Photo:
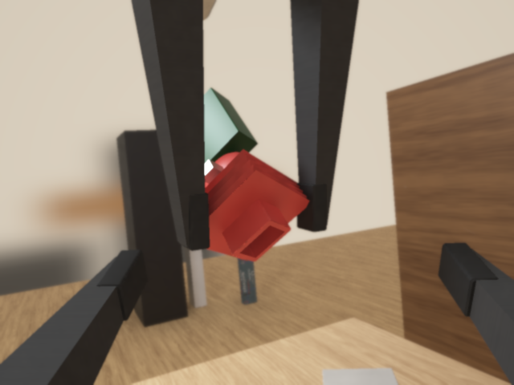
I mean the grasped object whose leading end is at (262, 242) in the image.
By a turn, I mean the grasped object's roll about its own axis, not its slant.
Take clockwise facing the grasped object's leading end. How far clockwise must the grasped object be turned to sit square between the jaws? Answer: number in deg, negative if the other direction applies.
-30

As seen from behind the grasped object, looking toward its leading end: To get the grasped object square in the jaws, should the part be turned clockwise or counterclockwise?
clockwise

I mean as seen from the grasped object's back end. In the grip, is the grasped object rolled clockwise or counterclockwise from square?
counterclockwise
